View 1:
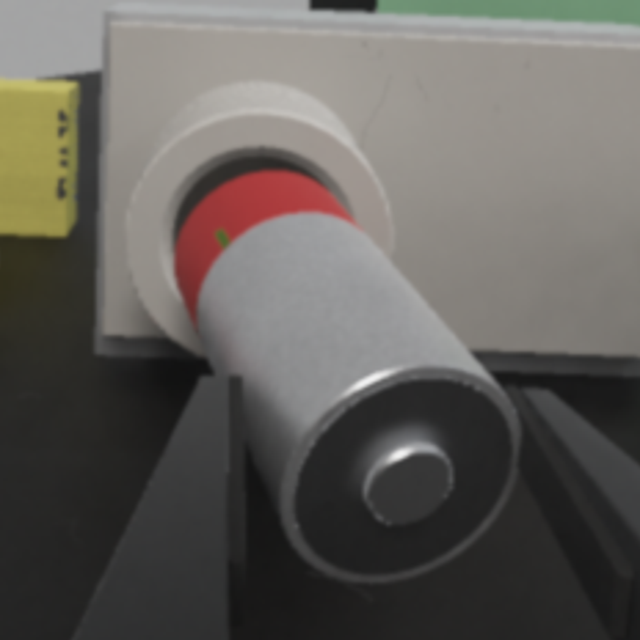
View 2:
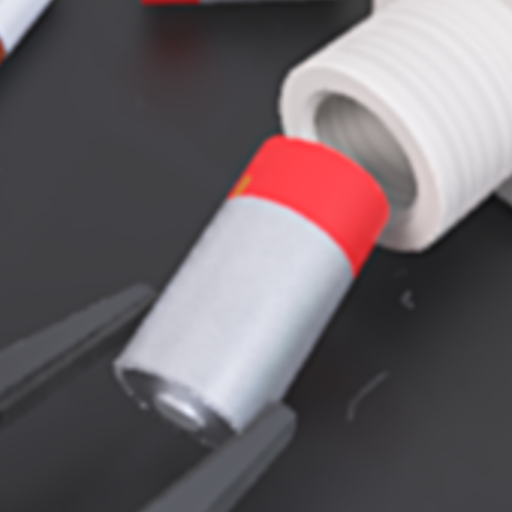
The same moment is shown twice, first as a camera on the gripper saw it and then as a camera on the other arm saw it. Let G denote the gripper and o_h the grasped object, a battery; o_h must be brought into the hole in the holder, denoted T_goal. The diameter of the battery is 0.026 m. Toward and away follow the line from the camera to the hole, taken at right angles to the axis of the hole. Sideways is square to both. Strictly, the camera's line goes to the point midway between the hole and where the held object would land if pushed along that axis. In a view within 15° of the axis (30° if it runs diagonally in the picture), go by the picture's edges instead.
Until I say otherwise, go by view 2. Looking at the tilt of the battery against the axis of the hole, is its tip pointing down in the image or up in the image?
Up
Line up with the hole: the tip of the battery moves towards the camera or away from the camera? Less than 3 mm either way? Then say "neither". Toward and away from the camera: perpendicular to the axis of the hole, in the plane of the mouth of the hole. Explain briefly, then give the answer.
View 2: tip at [325, 183], hole at [358, 160]
View 1: tip at [262, 254], hole at [258, 243]
Let g be the gap along the axis, d the offset away from view 2's camera, and s the offset downward in view 2
s ≈ -0.3 mm
In view 2 it looks 7.2 mm out along the axis: 0.85 g + 0.52 d = 7.2
In view 1 it looks 1.6 mm out along the axis: 0.28 g + 0.78 d + 0.56 s = 1.6
Solving: g = 9.1 mm, d = -1.0 mm
Answer: neither
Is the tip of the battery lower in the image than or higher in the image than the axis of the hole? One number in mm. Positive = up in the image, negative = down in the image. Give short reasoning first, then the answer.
Tip at [325, 183], hole at [358, 160]
Gap along the axis ≈ 9.1 mm
Pushed straight in, it lands at [359, 157]
Its miss has a component of 1.4 px up in the image
Scale that way ≈ 5.41 px/mm
Offset = 1.4 / 5.41 = 0.3 mm
Answer: 0.3
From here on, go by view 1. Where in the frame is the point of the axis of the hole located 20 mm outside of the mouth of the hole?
[262, 285]
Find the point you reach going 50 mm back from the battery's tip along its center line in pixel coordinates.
[406, 479]
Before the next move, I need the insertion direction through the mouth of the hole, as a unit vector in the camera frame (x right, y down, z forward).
[-0.01, -0.16, 0.99]
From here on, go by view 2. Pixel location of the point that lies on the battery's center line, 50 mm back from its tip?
[181, 409]
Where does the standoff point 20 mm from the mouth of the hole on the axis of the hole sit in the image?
[281, 218]
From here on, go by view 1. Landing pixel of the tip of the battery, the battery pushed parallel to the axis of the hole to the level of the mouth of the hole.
[261, 236]
